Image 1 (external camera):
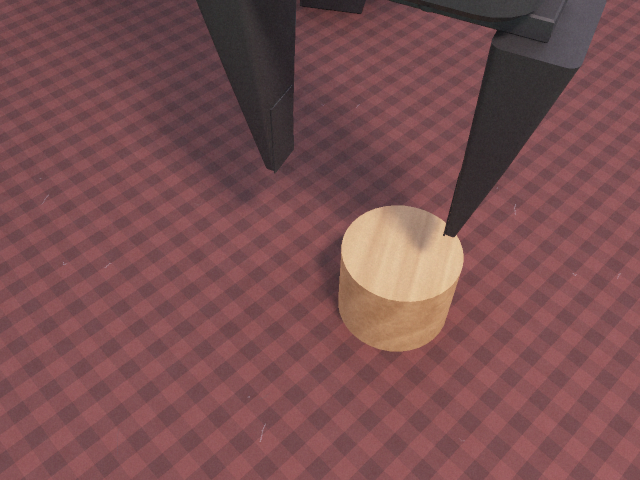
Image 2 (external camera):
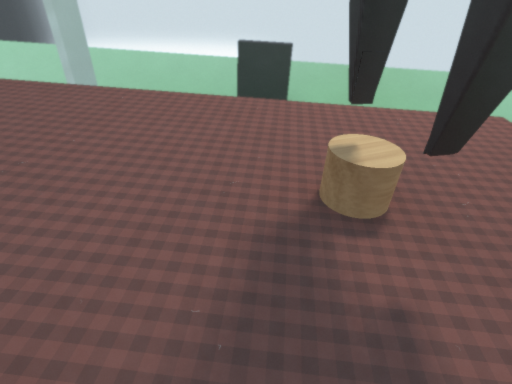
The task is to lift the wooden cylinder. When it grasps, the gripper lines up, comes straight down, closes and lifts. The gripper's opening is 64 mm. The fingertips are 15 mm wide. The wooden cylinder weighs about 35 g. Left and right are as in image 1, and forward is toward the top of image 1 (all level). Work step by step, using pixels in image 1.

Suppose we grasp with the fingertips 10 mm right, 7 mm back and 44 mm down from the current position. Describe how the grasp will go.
Open fingertips: (312, 248) and (458, 307)
Their height above the table: 15 mm
Way in: clear.
The fingers overlap it by 21 mm from their tips.
Width at the pads: 45 mm
Once gripped, the pads press on it head-on.
Weight: about 35 g
Center of mass: (397, 278), 0 mm horizontally from the middle of where it's gripped
The pads can hold that.
Answer: It's held firmly, and lifts cleanly.
